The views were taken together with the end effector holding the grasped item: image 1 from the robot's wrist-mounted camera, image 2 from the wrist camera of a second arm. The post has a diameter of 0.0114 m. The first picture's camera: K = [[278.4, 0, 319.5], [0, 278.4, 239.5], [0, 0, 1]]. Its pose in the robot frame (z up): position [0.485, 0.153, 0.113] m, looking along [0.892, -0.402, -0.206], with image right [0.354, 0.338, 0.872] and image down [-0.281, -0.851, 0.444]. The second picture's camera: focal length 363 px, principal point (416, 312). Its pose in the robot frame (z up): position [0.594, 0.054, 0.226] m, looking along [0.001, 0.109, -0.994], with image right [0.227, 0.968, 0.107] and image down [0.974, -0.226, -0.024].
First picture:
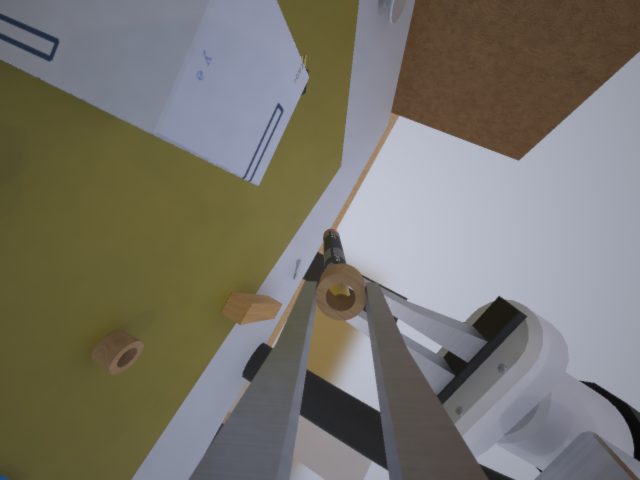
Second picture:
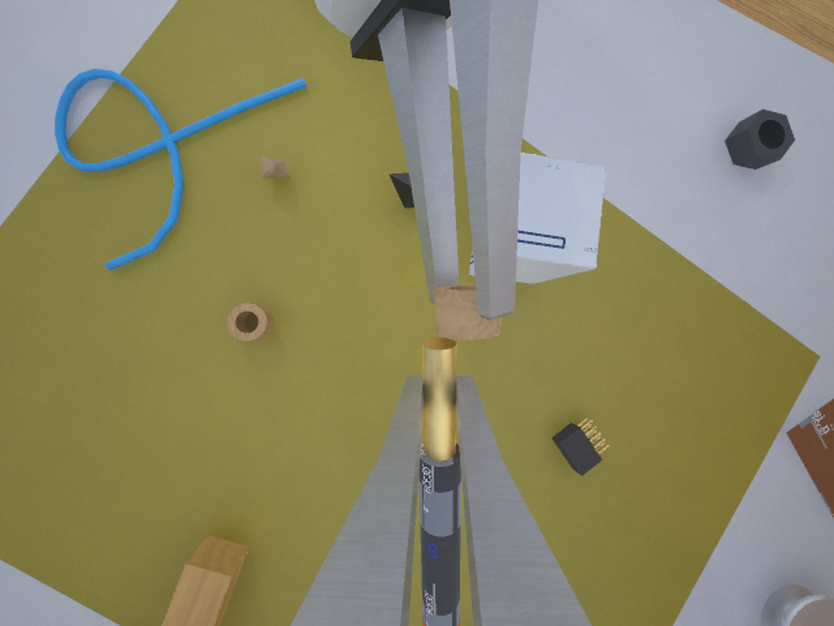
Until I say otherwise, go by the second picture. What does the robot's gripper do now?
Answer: Swing the grasped item's rear end 7.1° toward the camera, pivoting on its leading end. Move the grasped item 9.4 mm left and 6.4 mm toward the camera. Then push it straight on.
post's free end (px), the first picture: (340, 304)
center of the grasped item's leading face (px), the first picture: (341, 284)
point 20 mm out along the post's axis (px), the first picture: (343, 326)
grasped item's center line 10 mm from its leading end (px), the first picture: (341, 292)
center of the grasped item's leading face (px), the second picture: (467, 332)
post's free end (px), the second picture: (439, 343)
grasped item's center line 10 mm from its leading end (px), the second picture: (467, 303)
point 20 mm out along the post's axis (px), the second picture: (438, 283)
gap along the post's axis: 1.4 mm
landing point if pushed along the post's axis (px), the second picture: (467, 336)
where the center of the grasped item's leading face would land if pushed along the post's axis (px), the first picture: (341, 283)
